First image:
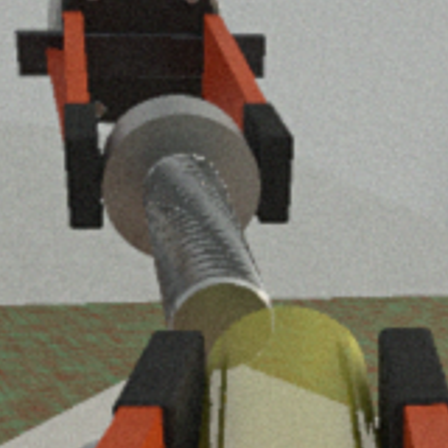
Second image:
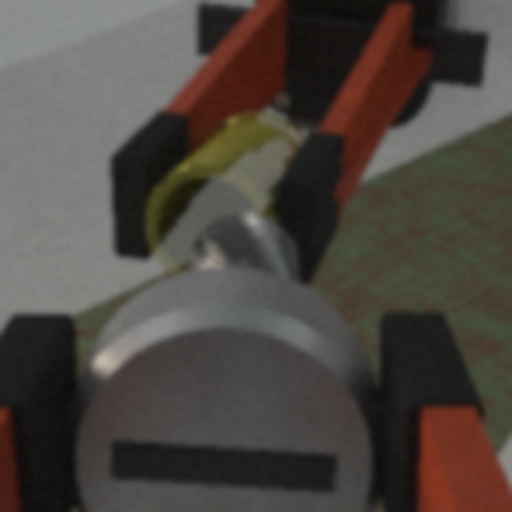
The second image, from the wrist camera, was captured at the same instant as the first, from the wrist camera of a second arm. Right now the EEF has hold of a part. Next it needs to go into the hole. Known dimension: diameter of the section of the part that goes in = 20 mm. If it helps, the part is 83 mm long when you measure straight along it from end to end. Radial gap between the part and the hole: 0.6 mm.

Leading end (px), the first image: [222, 327]
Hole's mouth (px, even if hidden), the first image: [285, 375]
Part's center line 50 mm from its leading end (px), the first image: [190, 217]
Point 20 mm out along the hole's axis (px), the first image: [282, 316]
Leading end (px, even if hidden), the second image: [244, 261]
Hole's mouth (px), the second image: [208, 228]
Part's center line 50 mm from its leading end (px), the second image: [234, 361]
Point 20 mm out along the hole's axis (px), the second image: [182, 257]
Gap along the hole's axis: 17.2 mm
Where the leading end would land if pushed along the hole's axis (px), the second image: [261, 236]
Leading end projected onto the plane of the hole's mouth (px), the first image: [219, 379]
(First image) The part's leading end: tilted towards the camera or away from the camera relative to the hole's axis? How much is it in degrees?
Away, 1 degree
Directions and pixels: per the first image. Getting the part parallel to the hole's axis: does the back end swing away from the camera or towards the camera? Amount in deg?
Away, 1 degree
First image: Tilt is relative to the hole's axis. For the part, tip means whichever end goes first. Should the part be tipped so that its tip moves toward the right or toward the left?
Its tip should move toward the left.
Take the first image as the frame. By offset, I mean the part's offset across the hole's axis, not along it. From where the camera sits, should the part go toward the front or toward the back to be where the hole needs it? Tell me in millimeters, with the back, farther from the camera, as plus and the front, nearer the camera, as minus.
-0.8 mm
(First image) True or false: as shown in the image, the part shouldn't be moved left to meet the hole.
True
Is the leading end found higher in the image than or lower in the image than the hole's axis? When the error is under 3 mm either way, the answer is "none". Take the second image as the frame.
none
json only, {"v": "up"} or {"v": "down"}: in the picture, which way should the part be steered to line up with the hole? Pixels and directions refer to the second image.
{"v": "up"}
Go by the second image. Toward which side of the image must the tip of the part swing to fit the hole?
Right
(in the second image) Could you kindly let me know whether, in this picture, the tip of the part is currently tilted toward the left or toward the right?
The tip is tilted toward the left.
